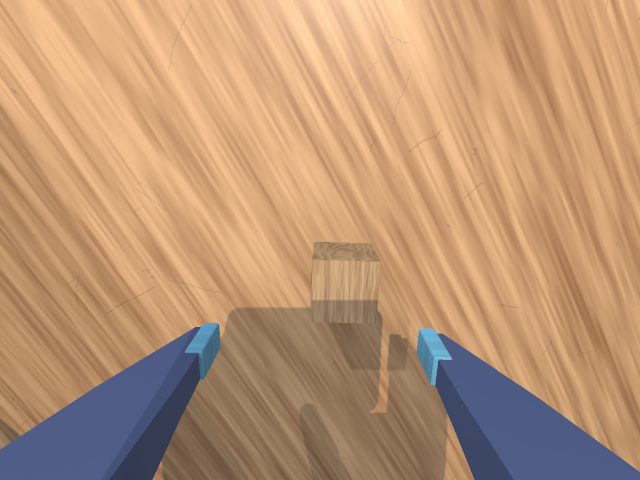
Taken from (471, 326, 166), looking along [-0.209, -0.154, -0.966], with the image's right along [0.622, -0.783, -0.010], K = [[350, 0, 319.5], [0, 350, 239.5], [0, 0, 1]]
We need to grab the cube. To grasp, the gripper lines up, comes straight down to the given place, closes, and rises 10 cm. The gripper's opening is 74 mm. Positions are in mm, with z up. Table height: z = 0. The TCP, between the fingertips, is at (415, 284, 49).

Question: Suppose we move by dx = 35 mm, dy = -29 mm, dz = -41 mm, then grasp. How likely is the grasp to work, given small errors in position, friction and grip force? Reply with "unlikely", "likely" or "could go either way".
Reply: unlikely

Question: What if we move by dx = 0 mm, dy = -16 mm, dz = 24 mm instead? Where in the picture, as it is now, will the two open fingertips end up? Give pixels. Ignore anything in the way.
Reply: (238, 403) and (473, 410)

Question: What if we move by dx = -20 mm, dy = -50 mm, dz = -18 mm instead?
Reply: (296, 406) and (457, 411)
